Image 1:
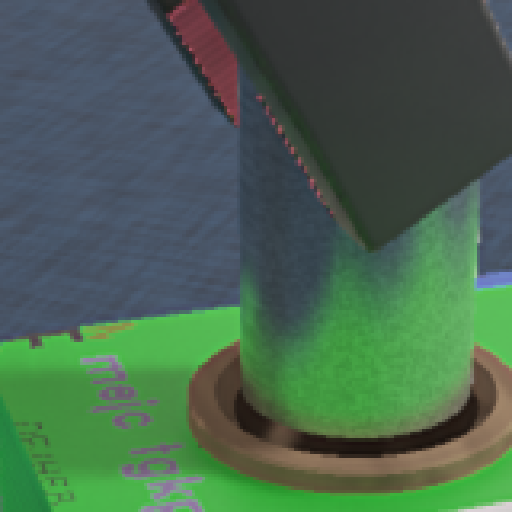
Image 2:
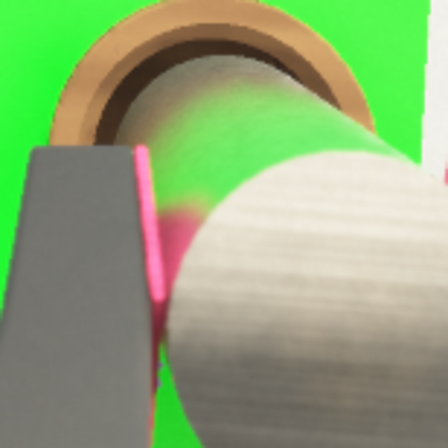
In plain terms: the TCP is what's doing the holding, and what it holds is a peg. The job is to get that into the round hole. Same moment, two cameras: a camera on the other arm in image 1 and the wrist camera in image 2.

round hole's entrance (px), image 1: (356, 389)
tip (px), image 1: (356, 383)
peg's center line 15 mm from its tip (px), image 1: (358, 259)
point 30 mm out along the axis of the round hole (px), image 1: (359, 135)
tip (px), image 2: (224, 170)
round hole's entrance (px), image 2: (214, 164)
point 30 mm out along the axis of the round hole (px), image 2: (267, 240)
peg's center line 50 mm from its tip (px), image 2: (340, 327)
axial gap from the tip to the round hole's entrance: 1.2 mm
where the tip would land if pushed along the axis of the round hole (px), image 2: (222, 168)
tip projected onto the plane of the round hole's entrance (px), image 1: (356, 393)

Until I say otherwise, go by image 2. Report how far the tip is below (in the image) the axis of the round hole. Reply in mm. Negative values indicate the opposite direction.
+0.5

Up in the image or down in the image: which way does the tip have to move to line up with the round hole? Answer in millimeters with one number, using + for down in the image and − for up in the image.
-0.5

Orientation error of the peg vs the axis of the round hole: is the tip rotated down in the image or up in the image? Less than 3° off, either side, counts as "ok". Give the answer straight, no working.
ok

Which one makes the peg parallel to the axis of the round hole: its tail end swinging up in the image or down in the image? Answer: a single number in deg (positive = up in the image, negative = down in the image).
0

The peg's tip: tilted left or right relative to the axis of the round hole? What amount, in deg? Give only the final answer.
0°
